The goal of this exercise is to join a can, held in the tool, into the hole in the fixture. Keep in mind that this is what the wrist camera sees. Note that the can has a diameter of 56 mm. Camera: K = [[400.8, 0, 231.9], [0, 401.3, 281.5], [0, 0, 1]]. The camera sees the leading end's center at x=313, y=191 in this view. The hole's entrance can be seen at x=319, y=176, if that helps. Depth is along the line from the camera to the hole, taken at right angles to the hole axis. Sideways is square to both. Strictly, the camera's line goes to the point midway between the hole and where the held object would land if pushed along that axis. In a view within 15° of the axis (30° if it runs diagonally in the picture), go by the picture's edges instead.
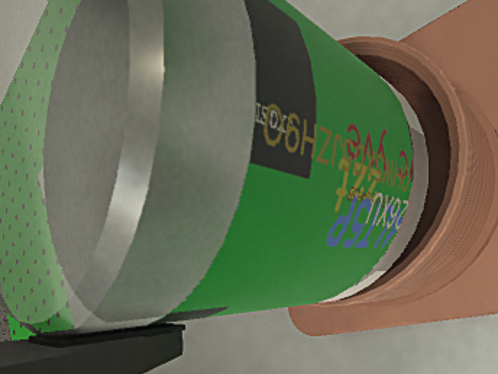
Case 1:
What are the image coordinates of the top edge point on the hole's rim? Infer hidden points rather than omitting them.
x=364, y=51
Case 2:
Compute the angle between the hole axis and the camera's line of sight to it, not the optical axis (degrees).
32 degrees
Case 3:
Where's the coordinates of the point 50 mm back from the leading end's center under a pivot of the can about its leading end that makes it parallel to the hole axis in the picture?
x=151, y=144
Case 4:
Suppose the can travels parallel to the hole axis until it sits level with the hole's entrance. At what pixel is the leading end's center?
x=315, y=191
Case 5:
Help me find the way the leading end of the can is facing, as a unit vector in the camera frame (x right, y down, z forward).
[0.69, -0.03, 0.72]
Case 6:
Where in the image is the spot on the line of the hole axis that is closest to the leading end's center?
x=317, y=176
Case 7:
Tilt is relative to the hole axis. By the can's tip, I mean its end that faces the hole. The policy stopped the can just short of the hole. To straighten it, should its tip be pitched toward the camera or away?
Its tip should be pitched away from the camera.
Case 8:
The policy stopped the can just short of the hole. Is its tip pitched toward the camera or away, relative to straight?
Its tip is pitched toward the camera.
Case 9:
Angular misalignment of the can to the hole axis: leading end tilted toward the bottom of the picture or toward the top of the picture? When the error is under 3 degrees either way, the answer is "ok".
ok
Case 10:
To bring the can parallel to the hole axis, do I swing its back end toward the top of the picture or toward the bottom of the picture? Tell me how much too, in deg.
Up, 1 degree
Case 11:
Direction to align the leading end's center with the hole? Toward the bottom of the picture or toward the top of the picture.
Up
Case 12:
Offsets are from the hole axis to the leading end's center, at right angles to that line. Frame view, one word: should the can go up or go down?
up
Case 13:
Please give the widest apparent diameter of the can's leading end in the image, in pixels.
218 px
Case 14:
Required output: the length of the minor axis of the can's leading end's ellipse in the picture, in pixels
177 px
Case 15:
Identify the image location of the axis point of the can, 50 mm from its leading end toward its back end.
x=144, y=150
